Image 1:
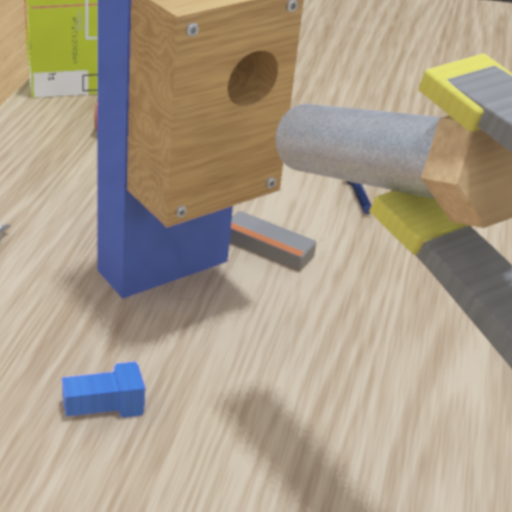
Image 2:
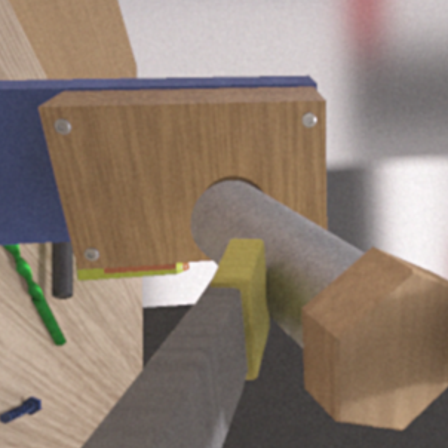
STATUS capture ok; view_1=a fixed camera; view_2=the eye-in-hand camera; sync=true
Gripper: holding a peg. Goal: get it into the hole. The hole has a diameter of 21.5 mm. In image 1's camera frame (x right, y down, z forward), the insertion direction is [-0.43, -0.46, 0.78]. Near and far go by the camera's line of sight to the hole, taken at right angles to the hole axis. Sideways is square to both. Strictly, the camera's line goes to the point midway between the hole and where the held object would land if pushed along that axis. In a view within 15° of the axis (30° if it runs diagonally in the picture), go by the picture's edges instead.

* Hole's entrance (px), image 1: x=253, y=79
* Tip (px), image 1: x=304, y=137
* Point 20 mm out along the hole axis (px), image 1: x=289, y=102
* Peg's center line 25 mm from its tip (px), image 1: x=359, y=145
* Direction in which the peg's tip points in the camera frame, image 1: [-0.37, -0.11, 0.92]
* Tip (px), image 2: x=230, y=221
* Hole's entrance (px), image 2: x=234, y=208
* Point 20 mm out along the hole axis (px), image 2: x=235, y=230
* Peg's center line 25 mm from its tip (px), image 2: x=272, y=253
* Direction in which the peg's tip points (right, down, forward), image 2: [-0.52, -0.40, 0.75]
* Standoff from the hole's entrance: 39.4 mm
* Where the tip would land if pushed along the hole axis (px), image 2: x=230, y=178
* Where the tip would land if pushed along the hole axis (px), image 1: x=229, y=86
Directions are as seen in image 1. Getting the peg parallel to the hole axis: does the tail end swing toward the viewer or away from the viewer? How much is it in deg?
15° away
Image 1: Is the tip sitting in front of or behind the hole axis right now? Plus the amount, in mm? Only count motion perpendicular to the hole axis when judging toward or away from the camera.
7.4 mm in front
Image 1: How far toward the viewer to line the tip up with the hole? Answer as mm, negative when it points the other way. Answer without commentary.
-7.4
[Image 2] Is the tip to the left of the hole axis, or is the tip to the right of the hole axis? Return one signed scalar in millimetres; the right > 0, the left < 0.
-1.2
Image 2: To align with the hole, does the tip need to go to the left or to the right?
Right
